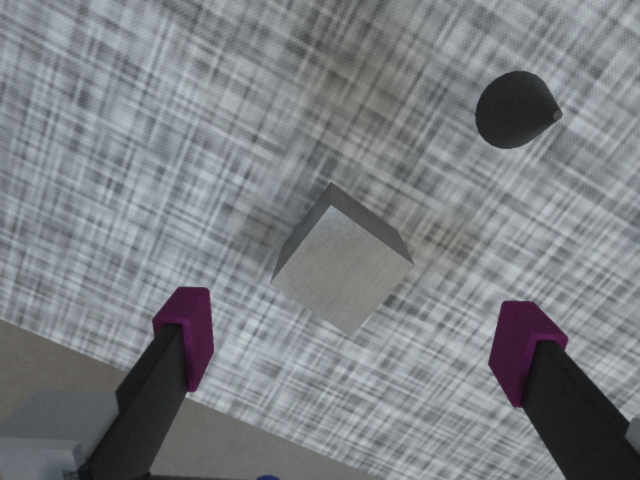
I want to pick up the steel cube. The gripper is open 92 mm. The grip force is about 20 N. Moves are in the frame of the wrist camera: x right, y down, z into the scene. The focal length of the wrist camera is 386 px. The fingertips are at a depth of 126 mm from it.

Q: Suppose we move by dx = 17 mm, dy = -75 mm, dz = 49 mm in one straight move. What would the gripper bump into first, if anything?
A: Nothing

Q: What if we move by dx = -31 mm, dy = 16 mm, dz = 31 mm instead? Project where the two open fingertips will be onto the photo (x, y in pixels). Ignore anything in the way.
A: [156, 344] and [382, 354]

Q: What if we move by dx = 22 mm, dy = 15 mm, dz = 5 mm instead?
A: [282, 363] and [552, 375]

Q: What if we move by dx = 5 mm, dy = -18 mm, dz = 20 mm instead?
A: [240, 264] and [483, 274]

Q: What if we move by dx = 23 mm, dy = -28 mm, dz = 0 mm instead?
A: [281, 237] and [563, 248]

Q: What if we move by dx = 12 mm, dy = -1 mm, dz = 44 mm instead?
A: [268, 298] and [476, 307]

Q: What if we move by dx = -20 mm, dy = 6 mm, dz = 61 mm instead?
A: [206, 308] and [395, 316]

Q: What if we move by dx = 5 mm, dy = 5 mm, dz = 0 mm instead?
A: [228, 337] and [509, 350]

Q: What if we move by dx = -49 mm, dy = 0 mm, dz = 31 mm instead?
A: [112, 305] and [337, 315]
